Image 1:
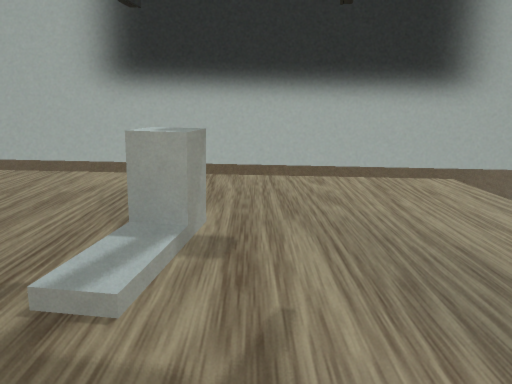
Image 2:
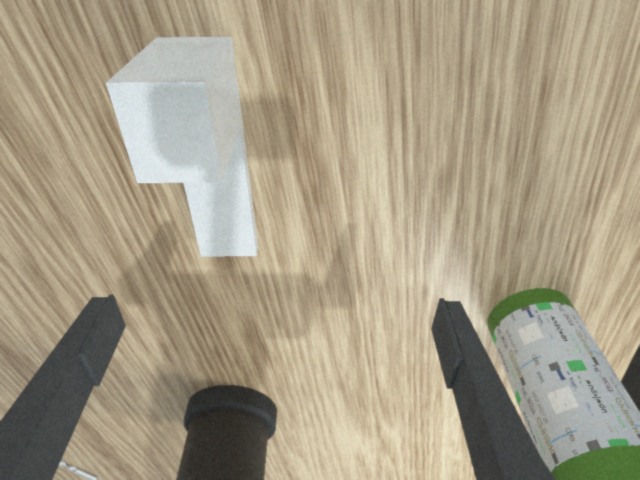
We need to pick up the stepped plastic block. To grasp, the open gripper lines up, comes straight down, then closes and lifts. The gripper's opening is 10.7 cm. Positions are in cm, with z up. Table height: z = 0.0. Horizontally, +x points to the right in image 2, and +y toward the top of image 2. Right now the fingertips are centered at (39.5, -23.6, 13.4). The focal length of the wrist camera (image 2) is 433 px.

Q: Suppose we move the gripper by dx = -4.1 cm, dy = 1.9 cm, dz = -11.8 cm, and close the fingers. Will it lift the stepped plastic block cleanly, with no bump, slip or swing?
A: Yes.

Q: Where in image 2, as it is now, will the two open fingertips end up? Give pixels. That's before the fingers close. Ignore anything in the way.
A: (111, 116) and (315, 120)

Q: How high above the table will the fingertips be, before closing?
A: 1.6 cm
